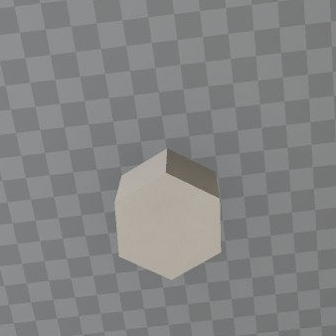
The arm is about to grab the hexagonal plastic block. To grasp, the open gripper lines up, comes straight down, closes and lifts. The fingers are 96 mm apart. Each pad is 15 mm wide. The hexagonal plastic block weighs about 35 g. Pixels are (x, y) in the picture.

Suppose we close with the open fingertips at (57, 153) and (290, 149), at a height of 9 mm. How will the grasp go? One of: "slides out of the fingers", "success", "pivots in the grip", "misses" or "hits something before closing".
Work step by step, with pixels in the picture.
Way in: clear.
The fingers overlap it by 18 mm from their tips.
They meet a corner or a slope.
That's too steep for friction to hold.
Answer: slides out of the fingers
